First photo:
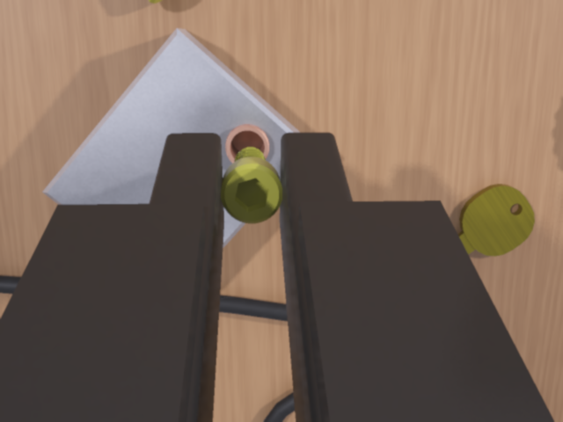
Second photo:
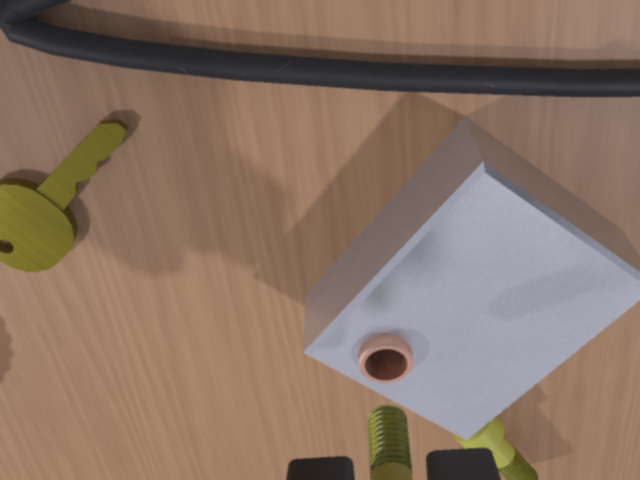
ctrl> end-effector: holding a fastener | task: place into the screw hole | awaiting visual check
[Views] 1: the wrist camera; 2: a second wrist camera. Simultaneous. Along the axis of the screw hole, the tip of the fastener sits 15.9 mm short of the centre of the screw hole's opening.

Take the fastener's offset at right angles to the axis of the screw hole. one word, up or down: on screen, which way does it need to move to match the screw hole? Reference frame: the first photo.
up
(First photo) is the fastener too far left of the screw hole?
no
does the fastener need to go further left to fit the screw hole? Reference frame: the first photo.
yes
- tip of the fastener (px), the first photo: (250, 162)
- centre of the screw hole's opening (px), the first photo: (247, 147)
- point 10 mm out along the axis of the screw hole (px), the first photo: (247, 154)
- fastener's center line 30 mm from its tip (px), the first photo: (251, 192)
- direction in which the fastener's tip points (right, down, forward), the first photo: [-0.06, -0.28, 0.96]
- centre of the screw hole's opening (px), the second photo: (386, 364)
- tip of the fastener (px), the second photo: (387, 417)
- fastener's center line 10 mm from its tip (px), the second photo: (390, 457)
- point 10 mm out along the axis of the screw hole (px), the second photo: (389, 398)
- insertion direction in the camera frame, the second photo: [0.02, -0.55, 0.84]
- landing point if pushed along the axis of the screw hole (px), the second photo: (382, 362)
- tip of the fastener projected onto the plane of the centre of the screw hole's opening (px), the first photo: (250, 151)
